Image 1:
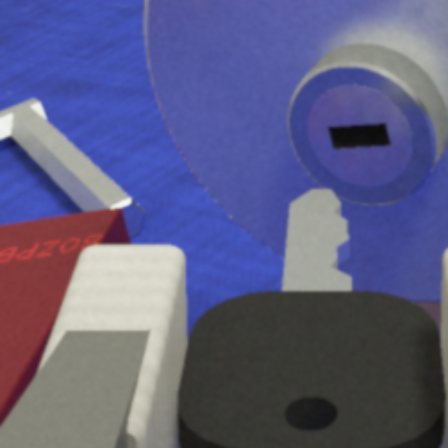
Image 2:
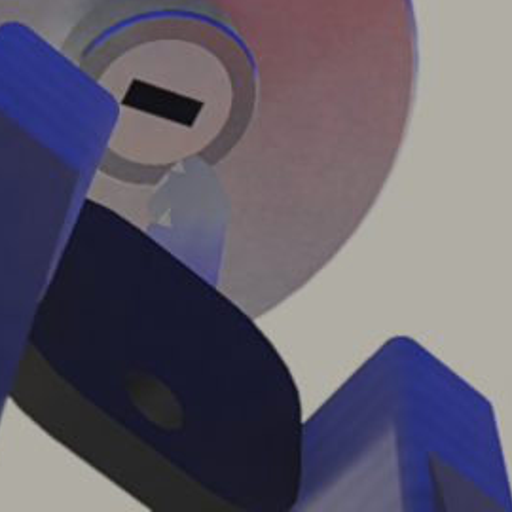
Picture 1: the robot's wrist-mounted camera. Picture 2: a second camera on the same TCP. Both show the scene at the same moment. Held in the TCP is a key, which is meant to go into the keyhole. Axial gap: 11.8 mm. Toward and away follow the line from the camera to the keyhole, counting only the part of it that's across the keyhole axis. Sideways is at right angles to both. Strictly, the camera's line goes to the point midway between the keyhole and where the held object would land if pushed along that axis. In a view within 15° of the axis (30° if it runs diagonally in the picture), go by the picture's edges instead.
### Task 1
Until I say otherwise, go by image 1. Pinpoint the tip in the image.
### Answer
x=321, y=197
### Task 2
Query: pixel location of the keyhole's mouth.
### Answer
x=359, y=136
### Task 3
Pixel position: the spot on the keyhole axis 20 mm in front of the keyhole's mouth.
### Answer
x=290, y=236
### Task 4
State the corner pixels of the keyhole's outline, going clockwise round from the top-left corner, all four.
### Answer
x=327, y=126, x=386, y=122, x=391, y=145, x=333, y=149
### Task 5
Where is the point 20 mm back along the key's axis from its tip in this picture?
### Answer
x=316, y=311
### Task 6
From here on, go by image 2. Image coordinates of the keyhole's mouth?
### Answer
x=162, y=103
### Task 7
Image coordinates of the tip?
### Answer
x=195, y=169
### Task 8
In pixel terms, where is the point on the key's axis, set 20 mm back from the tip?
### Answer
x=168, y=284
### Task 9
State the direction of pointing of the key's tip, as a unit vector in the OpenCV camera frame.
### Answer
[0.00, -0.29, 0.96]
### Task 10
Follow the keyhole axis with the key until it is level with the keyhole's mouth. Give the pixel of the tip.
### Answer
x=166, y=97
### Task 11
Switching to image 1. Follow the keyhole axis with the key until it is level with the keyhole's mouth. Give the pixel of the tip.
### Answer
x=360, y=141
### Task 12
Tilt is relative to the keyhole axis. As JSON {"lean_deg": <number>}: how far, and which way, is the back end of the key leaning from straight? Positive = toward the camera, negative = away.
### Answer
{"lean_deg": 13}
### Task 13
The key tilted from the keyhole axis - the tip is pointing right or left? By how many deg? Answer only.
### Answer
15° left
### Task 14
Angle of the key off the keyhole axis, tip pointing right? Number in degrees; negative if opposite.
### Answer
-15
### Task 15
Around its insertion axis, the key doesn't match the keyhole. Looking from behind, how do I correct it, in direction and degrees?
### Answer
Counter-clockwise by 14°
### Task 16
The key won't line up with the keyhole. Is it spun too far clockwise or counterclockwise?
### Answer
It's spun 14° too far clockwise.
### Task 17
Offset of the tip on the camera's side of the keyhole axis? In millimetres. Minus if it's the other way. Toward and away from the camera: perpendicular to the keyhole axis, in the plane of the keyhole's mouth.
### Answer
-0.4
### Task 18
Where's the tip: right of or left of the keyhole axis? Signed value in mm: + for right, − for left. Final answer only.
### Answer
0.4
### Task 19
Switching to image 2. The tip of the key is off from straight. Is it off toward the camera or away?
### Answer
away
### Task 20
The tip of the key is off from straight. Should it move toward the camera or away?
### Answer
toward
